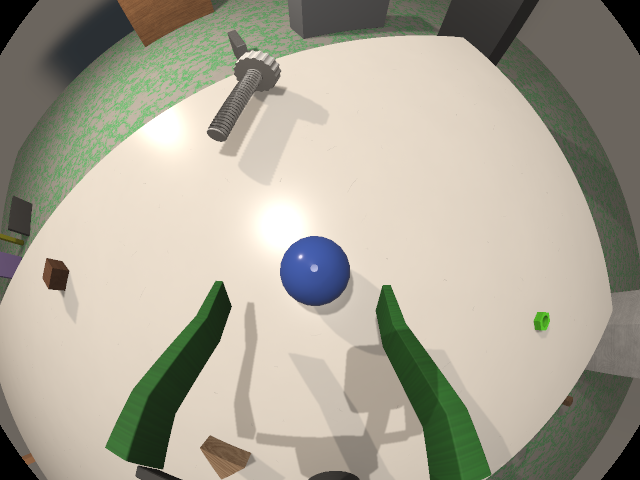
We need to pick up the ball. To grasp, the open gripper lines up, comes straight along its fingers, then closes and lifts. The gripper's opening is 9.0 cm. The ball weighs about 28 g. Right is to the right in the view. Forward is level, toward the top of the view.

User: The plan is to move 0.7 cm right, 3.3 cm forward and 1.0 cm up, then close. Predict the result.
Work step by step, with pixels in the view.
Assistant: Open fingertips: (234, 237) and (393, 239)
Their height above the table: 4.7 cm
Way in: clear.
The fingers overlap it by 0.8 cm from their tips.
They meet a corner or a slope.
That's too steep for friction to hold.
Answer: It slips out of the fingers as they lift.

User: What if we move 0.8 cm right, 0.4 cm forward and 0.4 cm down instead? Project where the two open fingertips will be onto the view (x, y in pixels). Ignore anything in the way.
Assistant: (242, 289) and (390, 291)

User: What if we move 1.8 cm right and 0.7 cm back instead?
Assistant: (255, 308) and (407, 309)

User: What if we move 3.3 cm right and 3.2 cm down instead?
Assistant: (287, 295) and (409, 294)

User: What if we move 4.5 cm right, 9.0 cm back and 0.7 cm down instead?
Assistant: (303, 425) and (430, 414)

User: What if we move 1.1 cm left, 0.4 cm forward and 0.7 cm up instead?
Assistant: (207, 287) and (363, 293)

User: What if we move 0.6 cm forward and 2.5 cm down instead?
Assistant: (240, 285) and (369, 288)
